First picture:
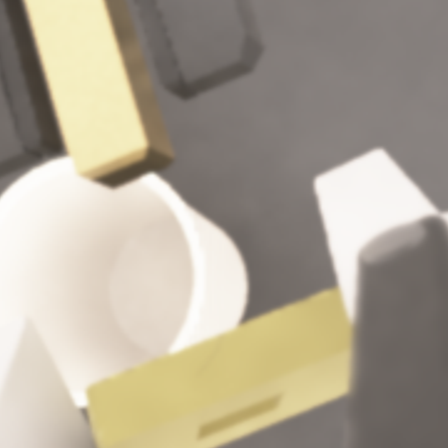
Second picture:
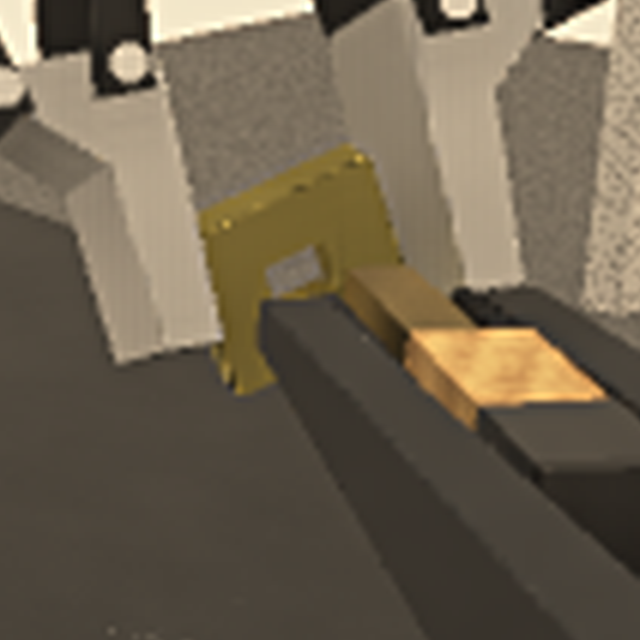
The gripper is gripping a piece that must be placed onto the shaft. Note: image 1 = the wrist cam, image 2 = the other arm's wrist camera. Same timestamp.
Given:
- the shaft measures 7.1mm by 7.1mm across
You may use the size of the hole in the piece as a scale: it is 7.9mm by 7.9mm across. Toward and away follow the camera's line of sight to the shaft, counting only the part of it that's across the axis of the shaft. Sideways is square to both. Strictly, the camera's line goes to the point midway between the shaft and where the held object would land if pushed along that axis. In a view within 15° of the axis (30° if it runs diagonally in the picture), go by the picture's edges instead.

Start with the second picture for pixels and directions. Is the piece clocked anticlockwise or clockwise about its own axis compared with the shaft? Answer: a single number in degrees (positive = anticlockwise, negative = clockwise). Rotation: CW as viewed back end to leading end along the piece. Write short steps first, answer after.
Across its leading end, its midline runs from (210, 324) to (397, 236)
Matched to the shaft, that would run from (206, 288) to (399, 272)
So it's rolled about 24° clockwise
Final answer: -24
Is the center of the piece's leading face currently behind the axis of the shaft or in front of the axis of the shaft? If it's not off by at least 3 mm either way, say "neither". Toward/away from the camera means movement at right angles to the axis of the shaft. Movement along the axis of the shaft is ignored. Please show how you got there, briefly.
The second picture: leading end at (303, 280), shaft at (372, 292)
The first picture: leading end at (218, 362), shaft at (128, 174)
Let g be the gap along the axis, d the offset away from the second picture's camera, and s the offset to the right in the second picture
s ≈ -4.8 mm
In the second picture it looks 6.4 mm out along the axis: 0.54 g - 0.84 d - 0.02 s = 6.4
In the first picture it looks 18.4 mm out along the axis: 0.96 g + 0.26 d - 0.11 s = 18.4
Solving: g = 17.6 mm, d = 3.8 mm
Final answer: behind
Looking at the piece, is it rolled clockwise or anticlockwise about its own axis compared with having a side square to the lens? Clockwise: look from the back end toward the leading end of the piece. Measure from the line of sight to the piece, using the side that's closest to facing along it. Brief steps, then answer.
Across its leading end, its midline runs from (210, 324) to (397, 236)
Square to the camera, that would run from (229, 351) to (379, 208)
So it's rolled about 23° anticlockwise
Final answer: anticlockwise
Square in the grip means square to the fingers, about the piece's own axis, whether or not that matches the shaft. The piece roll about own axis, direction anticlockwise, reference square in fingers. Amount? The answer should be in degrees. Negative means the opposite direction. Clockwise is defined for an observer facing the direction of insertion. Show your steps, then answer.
Across its leading end, its midline runs from (210, 324) to (397, 236)
Square in the fingers, that would run from (205, 299) to (400, 262)
So it's rolled about 17° clockwise
Final answer: -17
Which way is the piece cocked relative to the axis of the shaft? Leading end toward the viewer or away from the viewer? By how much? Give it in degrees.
4° away
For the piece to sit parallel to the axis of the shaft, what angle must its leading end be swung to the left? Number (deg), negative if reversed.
+4
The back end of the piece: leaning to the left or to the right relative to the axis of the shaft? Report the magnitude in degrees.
4° left
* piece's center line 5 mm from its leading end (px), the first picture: (239, 415)
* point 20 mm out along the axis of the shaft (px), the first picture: (193, 391)
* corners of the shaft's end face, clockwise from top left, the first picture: (88, 180), (144, 157), (167, 168), (113, 190)
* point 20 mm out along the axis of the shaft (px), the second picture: (309, 228)
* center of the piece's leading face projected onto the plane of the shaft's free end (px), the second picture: (356, 341)
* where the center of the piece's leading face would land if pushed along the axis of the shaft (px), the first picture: (162, 181)
